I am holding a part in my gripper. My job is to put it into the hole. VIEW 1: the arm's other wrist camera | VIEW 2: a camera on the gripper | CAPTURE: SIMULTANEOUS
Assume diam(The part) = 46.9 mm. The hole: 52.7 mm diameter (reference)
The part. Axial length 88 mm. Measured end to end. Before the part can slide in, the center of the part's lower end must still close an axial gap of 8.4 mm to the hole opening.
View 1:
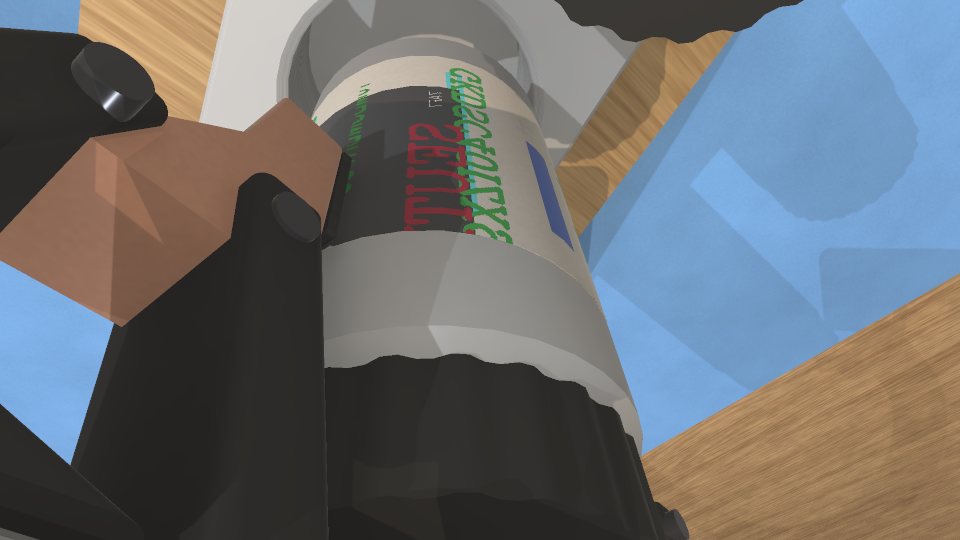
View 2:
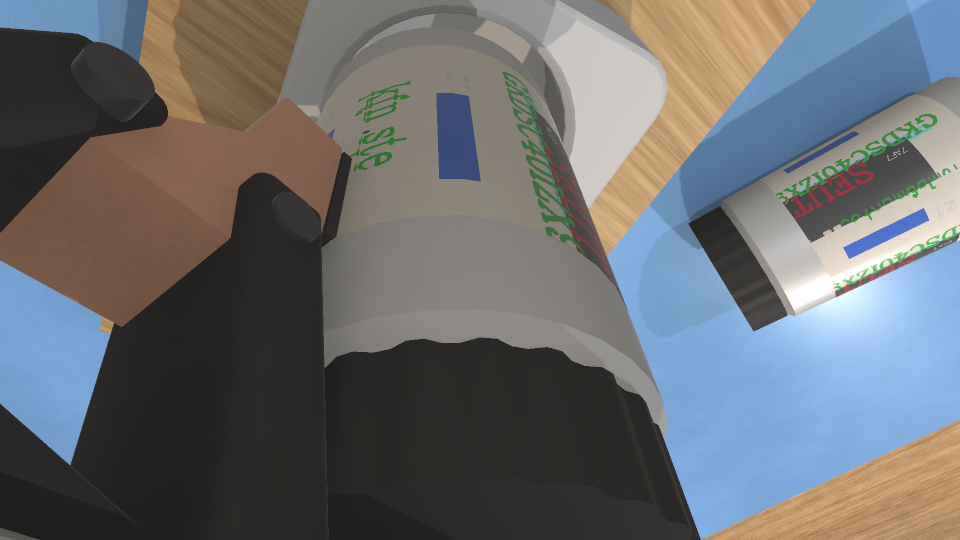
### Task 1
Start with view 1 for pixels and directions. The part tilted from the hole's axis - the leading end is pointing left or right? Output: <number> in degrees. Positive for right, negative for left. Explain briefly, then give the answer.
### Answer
Leading end at (427, 149)
50 mm back along its center line: (427, 319)
If it were straight, that would be at (427, 319)
The difference has a component of 0.0 px left
At about 7.1 px/mm, that's 0.0 / 7.1 = 0.0 mm
Its rear end leans asin(0.0 / 50) = 0° that way
Answer: 0
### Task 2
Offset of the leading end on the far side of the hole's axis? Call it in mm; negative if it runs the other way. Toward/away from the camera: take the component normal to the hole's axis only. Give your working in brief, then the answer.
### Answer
View 1: leading end at (427, 149), hole at (413, 114)
View 2: leading end at (437, 141), hole at (449, 140)
Let g be the gap along the axis, d the offset away from view 1's camera, and s the offset to the right in view 1
s ≈ 3.0 mm
In view 1 it looks 6.9 mm out along the axis: 0.42 g + 0.91 d - 0.03 s = 6.9
In view 2 it looks 0.2 mm out along the axis: 0.46 g - 0.88 d - 0.1 s = 0.2
Solving: g = 8.4 mm, d = 3.8 mm
Answer: 3.8
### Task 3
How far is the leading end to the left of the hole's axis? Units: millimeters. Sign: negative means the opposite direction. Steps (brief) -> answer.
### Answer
Leading end at (427, 149), hole at (413, 114)
Gap along the axis ≈ 8.4 mm
Pushed straight in, it lands at (427, 131)
Its miss has a component of 13.8 px right
Scale that way ≈ 4.62 px/mm
Offset = 13.8 / 4.62 = 3.0 mm
Answer: -3.0
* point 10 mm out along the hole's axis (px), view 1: (412, 135)
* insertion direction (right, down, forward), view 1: [-0.07, -0.64, 0.76]
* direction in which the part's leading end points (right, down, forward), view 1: [-0.07, -0.64, 0.76]
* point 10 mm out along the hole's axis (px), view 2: (451, 162)
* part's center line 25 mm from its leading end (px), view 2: (439, 209)
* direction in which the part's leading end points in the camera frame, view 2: [-0.07, -0.64, 0.76]
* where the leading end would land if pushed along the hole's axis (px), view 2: (436, 123)
